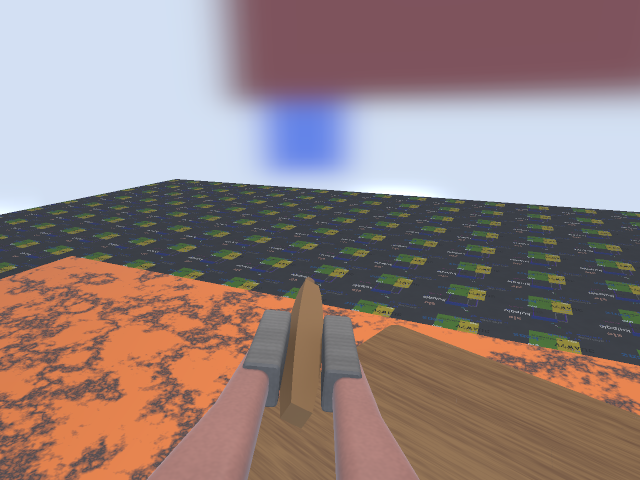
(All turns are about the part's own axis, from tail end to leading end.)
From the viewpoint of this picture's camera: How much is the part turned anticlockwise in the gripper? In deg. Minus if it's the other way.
-25.4
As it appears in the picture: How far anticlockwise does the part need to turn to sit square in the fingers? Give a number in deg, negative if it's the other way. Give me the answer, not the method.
25.4
